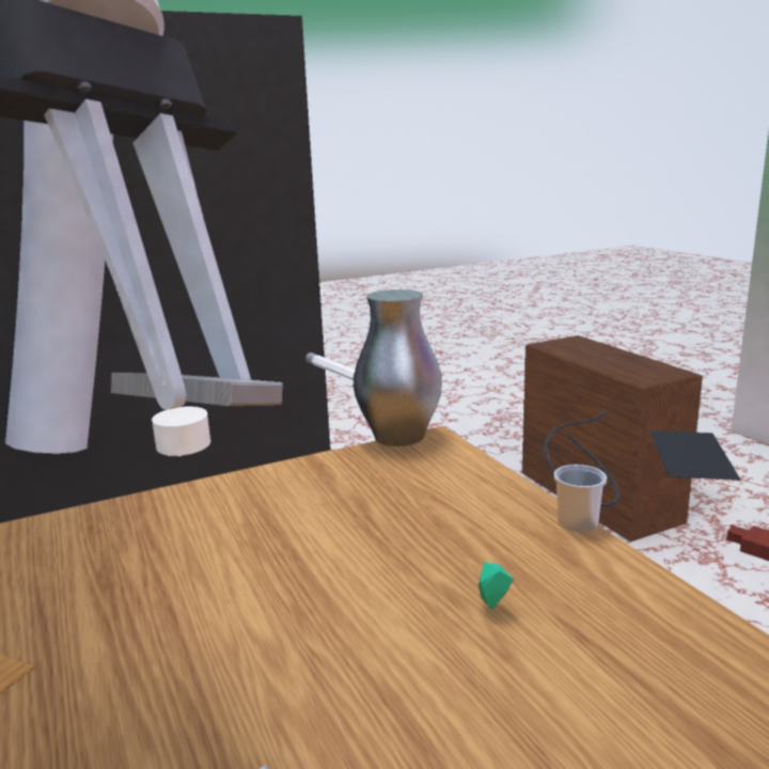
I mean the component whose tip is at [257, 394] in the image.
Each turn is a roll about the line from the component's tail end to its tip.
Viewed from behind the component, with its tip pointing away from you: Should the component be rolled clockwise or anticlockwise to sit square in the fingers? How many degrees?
Clockwise, 8°

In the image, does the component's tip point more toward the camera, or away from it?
Toward
